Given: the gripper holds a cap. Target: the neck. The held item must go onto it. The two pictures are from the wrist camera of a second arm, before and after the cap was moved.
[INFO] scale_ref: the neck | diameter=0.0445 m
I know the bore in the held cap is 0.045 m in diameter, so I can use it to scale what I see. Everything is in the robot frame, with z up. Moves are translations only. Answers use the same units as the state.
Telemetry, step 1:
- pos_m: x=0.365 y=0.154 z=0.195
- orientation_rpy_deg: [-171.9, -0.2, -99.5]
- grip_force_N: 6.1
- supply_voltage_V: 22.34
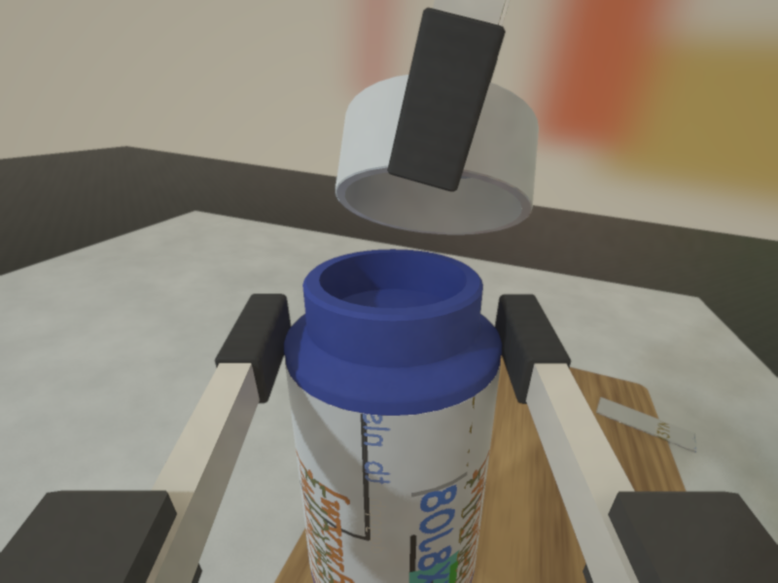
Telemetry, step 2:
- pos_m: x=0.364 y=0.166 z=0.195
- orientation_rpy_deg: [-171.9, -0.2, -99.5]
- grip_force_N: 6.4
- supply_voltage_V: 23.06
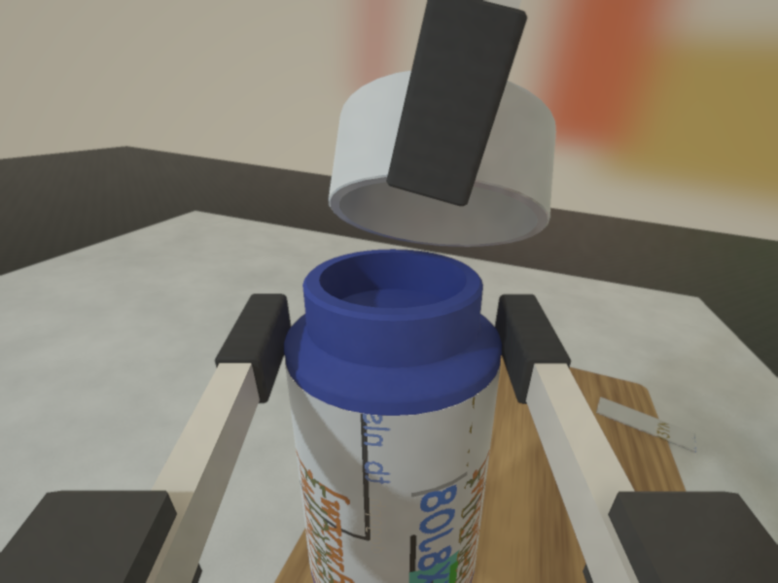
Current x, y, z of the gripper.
x=0.364 y=0.166 z=0.195

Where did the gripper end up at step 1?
x=0.365 y=0.154 z=0.195

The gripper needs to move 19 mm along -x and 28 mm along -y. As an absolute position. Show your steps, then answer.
Now at x=0.364 y=0.166 z=0.195
Move by x=-0.019 y=-0.028 z=0.000
x: 0.364 - 0.019 = 0.345
y: 0.166 - 0.028 = 0.138
z: 0.195 + 0.000 = 0.195
So: x=0.345 y=0.138 z=0.195
